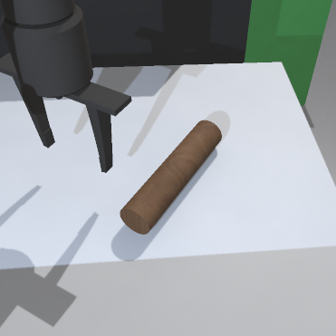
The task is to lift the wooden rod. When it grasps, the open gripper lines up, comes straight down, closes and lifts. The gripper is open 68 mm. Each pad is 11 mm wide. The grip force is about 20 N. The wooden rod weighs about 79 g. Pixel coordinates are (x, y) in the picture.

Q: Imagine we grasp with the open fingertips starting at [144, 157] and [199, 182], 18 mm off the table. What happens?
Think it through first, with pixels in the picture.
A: Way in: clear.
The fingers overlap it by 15 mm from their tips.
Width at the pads: 32 mm
Once gripped, the pads press on it about 10° from head-on.
Weight: about 79 g
Center of mass: [175, 172], 0 mm horizontally from the middle of where it's gripped
The pads can hold that.
Answer: It's held firmly, and lifts cleanly.
